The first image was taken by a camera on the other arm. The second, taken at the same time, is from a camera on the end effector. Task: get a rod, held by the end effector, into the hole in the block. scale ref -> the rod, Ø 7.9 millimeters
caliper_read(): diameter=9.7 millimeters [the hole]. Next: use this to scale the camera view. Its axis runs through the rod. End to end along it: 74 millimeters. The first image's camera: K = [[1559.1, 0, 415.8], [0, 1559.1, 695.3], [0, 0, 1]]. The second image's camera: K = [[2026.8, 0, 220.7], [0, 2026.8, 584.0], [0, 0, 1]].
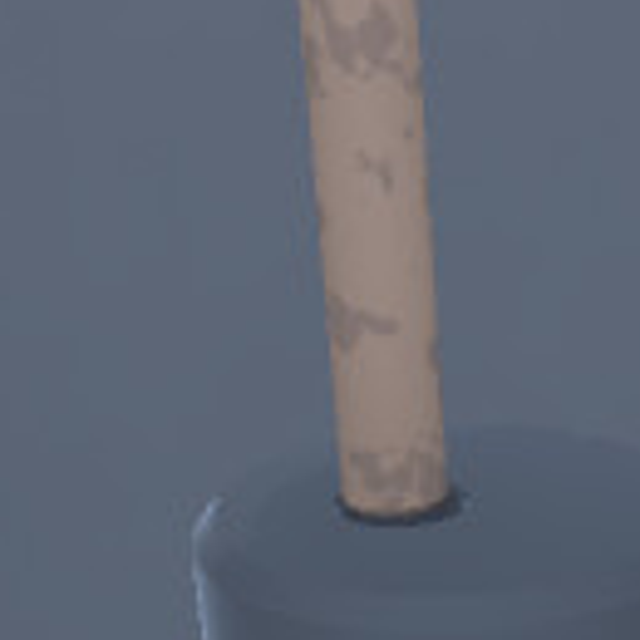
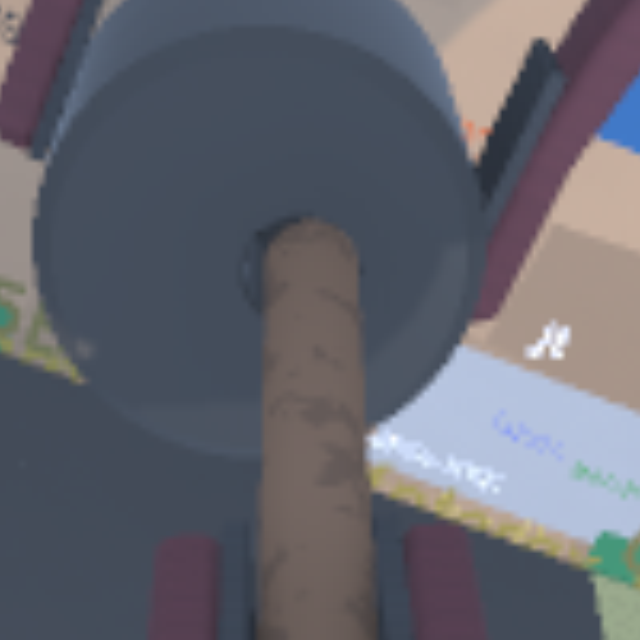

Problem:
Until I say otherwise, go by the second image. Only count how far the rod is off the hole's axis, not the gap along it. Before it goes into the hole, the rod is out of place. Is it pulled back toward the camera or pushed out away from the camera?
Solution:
Pulled back

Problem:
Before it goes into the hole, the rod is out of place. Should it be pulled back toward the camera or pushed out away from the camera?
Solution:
Pushed out

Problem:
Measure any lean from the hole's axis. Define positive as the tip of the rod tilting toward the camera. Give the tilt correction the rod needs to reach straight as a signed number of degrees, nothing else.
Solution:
-6

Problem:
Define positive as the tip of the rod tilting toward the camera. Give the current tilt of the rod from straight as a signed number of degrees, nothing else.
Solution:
6

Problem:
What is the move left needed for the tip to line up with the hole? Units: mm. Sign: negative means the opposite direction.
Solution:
1.1

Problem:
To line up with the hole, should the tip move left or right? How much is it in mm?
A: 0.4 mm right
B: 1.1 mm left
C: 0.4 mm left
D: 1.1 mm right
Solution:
B
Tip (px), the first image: [396, 503]
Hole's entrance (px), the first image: [401, 501]
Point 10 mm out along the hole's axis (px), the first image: [395, 373]
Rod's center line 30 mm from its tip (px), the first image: [363, 75]
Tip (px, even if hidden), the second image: [311, 259]
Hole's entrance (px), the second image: [299, 272]
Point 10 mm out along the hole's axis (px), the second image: [301, 316]
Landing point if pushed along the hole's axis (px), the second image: [311, 257]
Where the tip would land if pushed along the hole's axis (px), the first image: [396, 509]
